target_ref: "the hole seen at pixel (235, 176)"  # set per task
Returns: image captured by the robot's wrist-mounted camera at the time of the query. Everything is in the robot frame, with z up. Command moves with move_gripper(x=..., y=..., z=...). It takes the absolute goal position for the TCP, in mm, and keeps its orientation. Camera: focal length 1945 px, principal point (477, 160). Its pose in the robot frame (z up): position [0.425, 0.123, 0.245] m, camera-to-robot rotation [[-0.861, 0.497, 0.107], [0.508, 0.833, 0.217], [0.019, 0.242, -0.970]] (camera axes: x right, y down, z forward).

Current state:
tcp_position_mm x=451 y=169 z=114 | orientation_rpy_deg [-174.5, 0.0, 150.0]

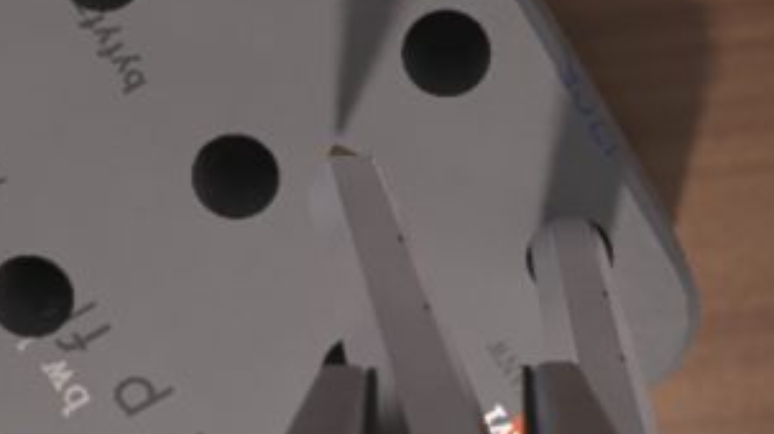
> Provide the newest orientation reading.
[-174.5, 0.0, 150.0]

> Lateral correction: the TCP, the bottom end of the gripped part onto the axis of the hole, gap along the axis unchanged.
move_gripper(x=464, y=166, z=114)

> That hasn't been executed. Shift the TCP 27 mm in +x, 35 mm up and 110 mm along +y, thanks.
move_gripper(x=478, y=279, z=149)
